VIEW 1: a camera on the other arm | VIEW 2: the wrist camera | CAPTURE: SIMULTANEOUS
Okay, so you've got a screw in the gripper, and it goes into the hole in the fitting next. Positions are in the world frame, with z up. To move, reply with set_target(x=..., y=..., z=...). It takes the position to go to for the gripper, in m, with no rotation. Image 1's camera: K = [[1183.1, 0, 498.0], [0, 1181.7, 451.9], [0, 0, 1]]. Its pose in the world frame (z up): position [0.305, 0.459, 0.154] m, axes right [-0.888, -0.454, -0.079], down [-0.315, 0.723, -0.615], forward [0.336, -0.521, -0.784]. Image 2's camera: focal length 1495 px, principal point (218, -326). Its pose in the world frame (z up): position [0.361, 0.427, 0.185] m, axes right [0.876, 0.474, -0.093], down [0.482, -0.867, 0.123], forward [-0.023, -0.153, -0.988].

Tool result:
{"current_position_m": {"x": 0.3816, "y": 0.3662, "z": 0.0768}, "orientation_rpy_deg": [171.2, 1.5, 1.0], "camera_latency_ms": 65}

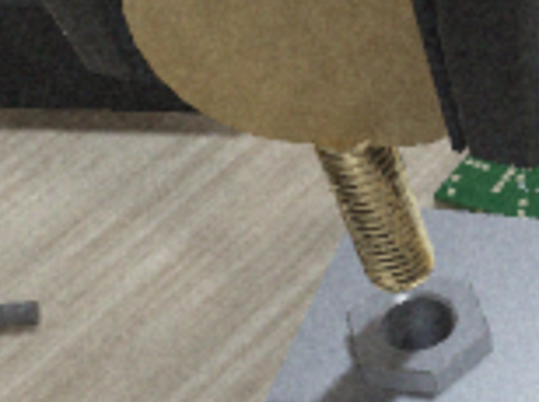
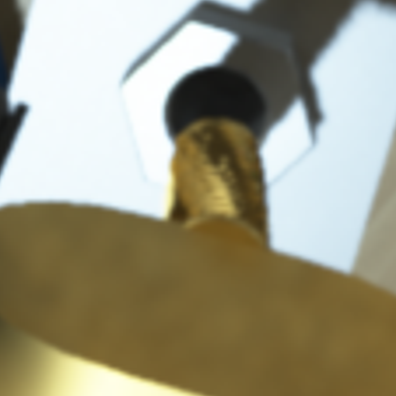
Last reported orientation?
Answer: [171.2, 1.5, 1.0]
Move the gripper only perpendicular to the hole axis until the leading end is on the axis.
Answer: set_target(x=0.3804, y=0.3665, z=0.0768)
